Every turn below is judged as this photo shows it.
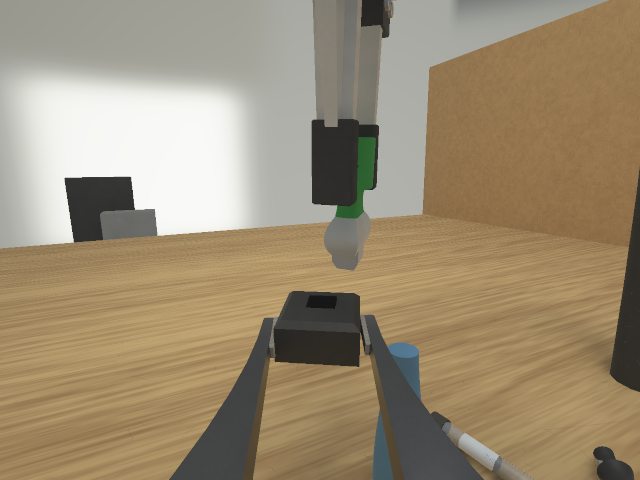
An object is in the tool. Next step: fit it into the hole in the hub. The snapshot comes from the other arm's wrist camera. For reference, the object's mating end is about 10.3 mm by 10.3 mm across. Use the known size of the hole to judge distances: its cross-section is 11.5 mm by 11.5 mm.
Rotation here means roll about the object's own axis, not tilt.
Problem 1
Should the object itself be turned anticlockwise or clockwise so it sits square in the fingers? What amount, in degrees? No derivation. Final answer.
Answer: 0°
